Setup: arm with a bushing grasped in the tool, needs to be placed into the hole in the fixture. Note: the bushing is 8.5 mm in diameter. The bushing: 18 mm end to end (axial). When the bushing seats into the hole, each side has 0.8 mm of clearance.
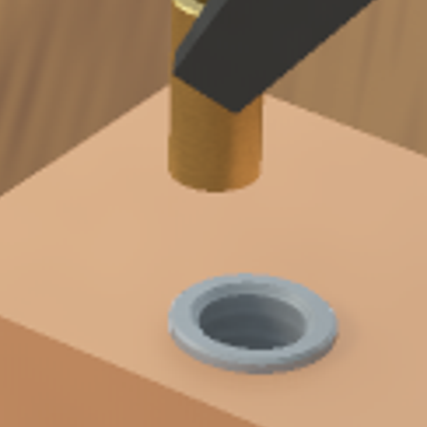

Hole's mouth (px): (253, 315)
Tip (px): (214, 168)
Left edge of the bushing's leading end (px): (168, 167)
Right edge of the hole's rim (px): (307, 319)
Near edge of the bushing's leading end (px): (212, 192)
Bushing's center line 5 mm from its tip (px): (215, 120)
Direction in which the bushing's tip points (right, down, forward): [-0.01, 0.85, 0.53]
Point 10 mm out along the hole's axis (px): (260, 223)
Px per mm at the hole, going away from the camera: 5.7
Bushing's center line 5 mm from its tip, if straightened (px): (217, 121)
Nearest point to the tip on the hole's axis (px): (264, 162)
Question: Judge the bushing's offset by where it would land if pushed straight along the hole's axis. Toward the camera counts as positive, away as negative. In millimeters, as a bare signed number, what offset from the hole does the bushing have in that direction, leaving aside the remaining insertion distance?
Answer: 1.7
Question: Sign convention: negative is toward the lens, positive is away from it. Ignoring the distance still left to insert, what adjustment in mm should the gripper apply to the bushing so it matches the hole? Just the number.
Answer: 1.7
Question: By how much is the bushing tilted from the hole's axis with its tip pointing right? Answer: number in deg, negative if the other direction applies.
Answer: +2
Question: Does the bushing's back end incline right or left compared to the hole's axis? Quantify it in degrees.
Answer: 2° left
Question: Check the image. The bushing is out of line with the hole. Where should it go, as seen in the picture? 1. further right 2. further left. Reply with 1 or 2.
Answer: 1
